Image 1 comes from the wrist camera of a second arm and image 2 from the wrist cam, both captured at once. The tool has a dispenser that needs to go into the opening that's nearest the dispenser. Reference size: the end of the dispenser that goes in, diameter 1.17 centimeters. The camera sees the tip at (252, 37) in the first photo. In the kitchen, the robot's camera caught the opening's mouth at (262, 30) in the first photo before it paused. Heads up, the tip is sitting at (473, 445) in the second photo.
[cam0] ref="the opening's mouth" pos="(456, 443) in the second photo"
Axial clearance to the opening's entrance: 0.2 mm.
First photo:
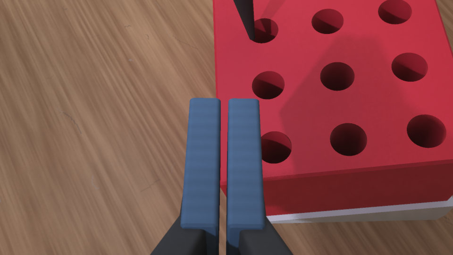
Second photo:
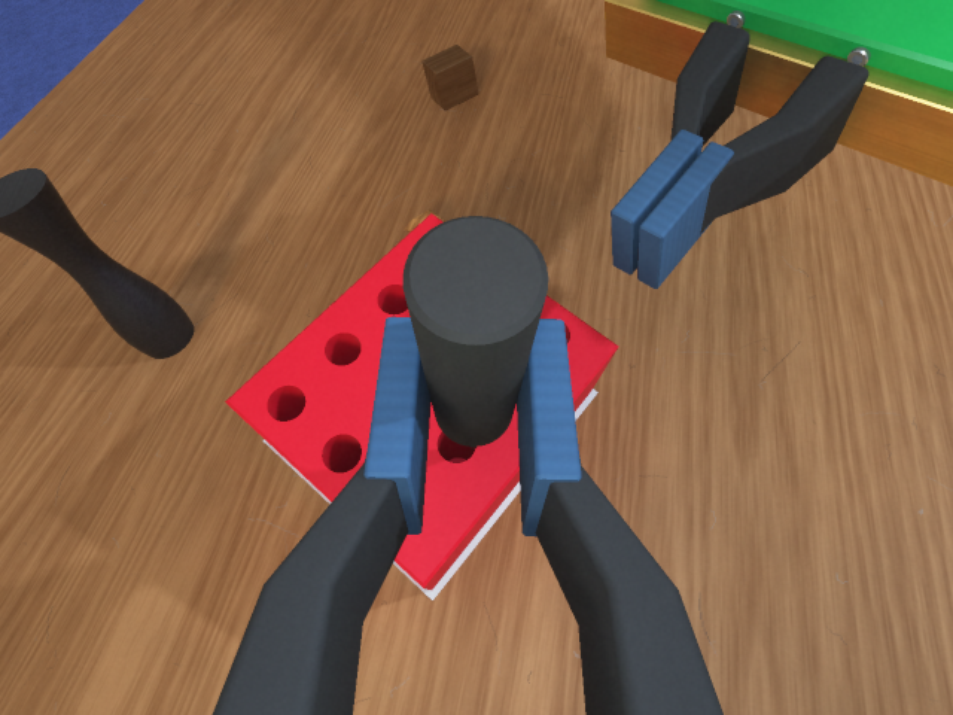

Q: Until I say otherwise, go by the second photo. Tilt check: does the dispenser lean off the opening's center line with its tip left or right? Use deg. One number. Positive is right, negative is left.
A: 1
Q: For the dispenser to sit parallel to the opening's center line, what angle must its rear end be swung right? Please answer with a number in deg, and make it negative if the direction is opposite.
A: 1
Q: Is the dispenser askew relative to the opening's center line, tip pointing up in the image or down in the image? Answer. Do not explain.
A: Up
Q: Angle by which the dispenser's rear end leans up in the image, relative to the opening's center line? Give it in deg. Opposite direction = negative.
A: -3
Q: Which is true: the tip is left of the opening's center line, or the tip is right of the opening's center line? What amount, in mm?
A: Right, 5.2 mm
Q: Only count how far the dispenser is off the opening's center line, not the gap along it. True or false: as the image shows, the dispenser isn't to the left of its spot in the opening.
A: True
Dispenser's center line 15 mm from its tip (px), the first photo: (246, 11)
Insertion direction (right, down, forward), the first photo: [0.18, 0.42, 0.89]
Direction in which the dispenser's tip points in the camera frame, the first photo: [0.20, 0.46, 0.86]
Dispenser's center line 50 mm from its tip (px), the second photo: (473, 401)
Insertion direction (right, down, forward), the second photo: [-0.02, 0.40, 0.92]
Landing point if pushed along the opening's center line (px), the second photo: (473, 446)
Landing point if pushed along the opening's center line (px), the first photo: (252, 38)
